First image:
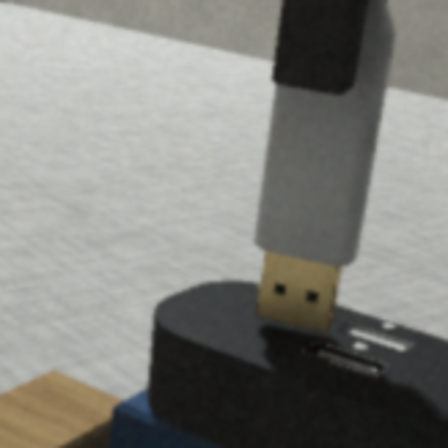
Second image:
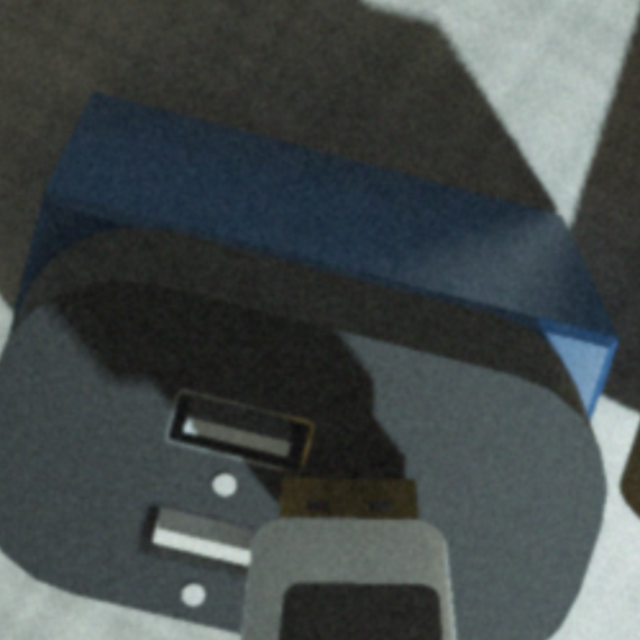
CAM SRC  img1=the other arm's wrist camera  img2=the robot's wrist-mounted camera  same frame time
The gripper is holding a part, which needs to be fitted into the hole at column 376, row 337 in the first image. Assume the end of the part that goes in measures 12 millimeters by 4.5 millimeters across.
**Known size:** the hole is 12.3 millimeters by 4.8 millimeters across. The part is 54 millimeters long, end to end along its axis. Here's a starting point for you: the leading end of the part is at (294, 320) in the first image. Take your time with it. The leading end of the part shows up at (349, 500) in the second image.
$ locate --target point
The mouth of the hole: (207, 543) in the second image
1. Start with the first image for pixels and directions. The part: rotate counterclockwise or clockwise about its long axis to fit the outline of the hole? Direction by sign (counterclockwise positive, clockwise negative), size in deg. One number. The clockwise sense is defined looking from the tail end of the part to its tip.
-15
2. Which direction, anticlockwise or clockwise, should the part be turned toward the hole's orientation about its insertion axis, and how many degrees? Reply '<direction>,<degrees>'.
clockwise,15
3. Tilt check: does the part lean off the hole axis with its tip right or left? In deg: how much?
left, 1°
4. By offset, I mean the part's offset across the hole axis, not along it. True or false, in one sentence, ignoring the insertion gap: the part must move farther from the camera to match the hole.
True, it must move farther from the camera.
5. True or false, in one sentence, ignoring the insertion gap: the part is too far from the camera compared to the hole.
False, it is not too far from the camera.
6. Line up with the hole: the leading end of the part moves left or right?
right
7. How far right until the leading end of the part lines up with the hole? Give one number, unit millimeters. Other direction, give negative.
13.5
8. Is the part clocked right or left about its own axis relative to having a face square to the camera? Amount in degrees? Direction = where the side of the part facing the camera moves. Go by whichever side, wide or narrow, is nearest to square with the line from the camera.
left, 11°
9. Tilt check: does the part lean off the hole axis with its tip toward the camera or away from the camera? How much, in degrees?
0°
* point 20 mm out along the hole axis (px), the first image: (393, 221)
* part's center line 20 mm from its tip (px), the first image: (312, 203)
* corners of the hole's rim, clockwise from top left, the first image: (336, 330), (348, 322), (416, 344), (404, 352)
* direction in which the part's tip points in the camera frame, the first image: [-0.13, 0.95, 0.27]
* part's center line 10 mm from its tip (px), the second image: (348, 552)
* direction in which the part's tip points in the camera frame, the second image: [0.00, -0.23, 0.97]
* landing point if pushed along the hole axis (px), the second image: (348, 490)
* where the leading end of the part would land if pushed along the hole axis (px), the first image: (292, 331)
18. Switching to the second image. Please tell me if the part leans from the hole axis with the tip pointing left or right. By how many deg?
right, 1°
